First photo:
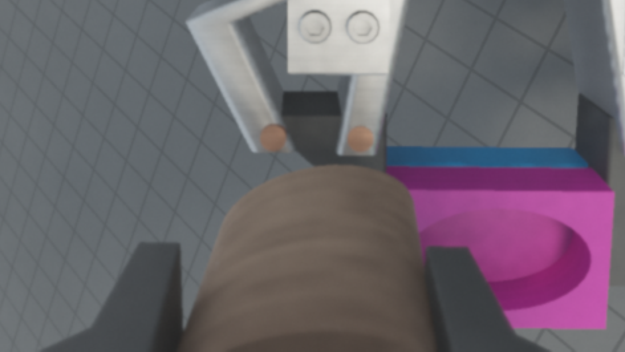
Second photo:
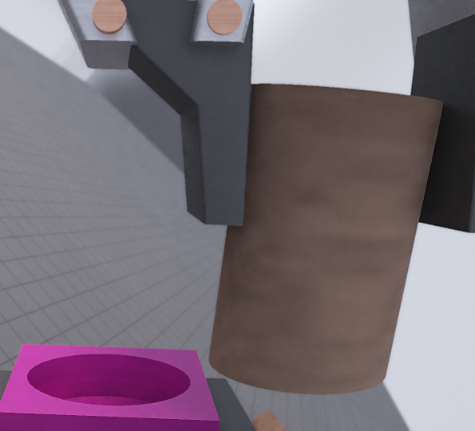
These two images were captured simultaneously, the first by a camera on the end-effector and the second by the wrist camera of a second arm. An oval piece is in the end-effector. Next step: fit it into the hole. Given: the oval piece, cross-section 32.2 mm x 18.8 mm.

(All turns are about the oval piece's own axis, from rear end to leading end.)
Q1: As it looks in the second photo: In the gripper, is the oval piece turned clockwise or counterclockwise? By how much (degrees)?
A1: Counterclockwise, 16 degrees

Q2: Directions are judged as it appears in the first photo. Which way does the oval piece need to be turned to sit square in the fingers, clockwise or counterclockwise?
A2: Clockwise
